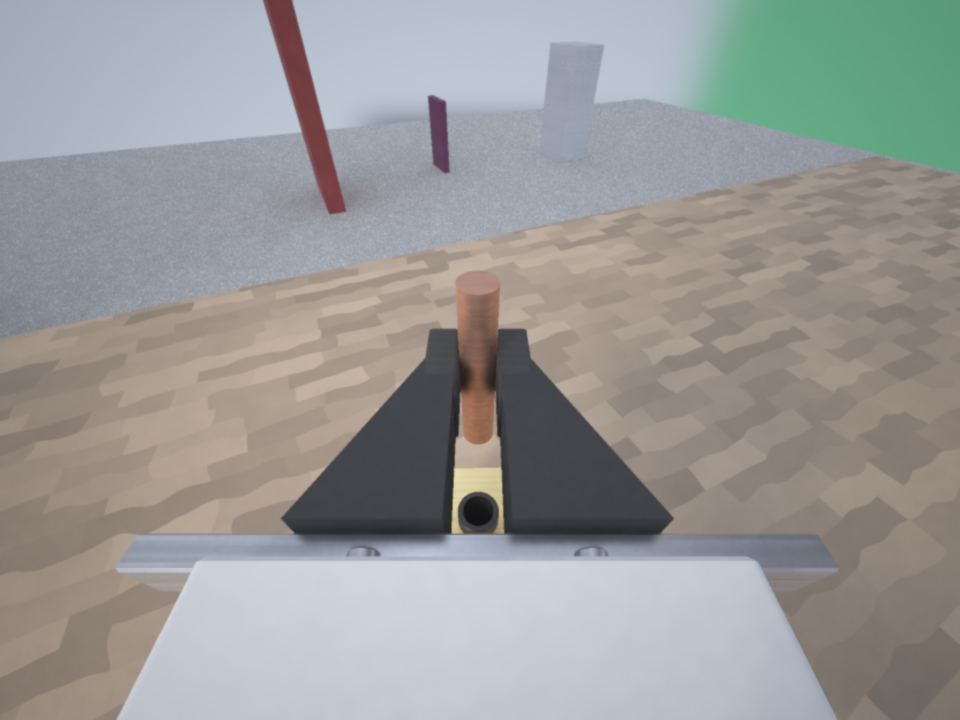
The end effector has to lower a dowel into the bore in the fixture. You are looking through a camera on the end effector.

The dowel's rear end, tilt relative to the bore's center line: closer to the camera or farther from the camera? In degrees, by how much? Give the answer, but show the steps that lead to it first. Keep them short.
Leading end at [478, 431]
50 mm back along its center line: [477, 301]
If it were straight, that would be at [477, 301]
The difference has a component of 0.0 px farther from the camera
At about 2.59 px/mm, that's 0.0 / 2.59 = 0.0 mm
Its rear end leans asin(0.0 / 50) = 0° that way
Answer: 0 degrees

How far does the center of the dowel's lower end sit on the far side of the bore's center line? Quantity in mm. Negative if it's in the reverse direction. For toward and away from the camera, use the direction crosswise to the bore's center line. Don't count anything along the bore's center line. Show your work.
Leading end at [478, 431], bore at [478, 510]
Gap along the axis ≈ 34.7 mm
Pushed straight in, it lands at [478, 483]
Its miss has a component of 27.0 px farther from the camera
Scale that way ≈ 2.53 px/mm
Offset = 27.0 / 2.53 = 10.7 mm
Answer: +10.7

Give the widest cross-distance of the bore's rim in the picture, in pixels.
31 px

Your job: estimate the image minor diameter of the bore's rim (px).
30 px

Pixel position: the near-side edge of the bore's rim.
[478, 526]

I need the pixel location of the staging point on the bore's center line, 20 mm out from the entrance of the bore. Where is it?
[478, 484]

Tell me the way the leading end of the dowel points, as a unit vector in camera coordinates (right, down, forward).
[0.00, 0.70, 0.71]

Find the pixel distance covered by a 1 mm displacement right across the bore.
2.7

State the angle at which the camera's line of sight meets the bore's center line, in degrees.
23 degrees
